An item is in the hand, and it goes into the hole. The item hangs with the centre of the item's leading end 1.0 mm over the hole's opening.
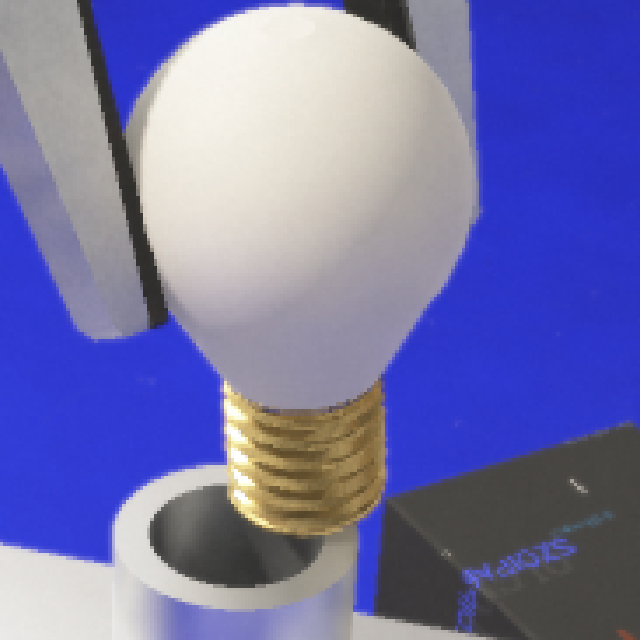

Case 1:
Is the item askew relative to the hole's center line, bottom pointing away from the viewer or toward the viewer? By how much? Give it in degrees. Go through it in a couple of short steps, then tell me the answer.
Bottom at (307, 490)
50 mm back along its center line: (290, 74)
If it were straight, that would be at (335, 59)
The difference has a component of 15.0 px toward the viewer
At about 4.43 px/mm, that's 15.0 / 4.43 = 3.4 mm
Its back end leans asin(3.4 / 50) = 4° that way, so its bottom points away from the viewer
Answer: away, 4°
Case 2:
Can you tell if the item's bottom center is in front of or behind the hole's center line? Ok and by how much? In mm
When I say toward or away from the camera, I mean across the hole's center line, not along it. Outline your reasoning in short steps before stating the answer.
Bottom at (307, 490), hole at (236, 533)
Gap along the axis ≈ 1.0 mm
Pushed straight in, it lands at (307, 497)
Its miss has a component of 40.3 px away from the viewer
Scale that way ≈ 5.54 px/mm
Offset = 40.3 / 5.54 = 7.3 mm
Answer: behind, 7.3 mm
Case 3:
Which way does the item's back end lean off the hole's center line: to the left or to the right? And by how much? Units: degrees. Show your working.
Bottom at (307, 490)
50 mm back along its center line: (290, 74)
If it were straight, that would be at (335, 59)
The difference has a component of 44.6 px to the left
At about 10.58 px/mm, that's 44.6 / 10.58 = 4.2 mm
Its back end leans asin(4.2 / 50) = 5° that way, so its bottom points to the right
Answer: left, 5°
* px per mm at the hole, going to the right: 9.6
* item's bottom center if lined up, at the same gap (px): (236, 526)
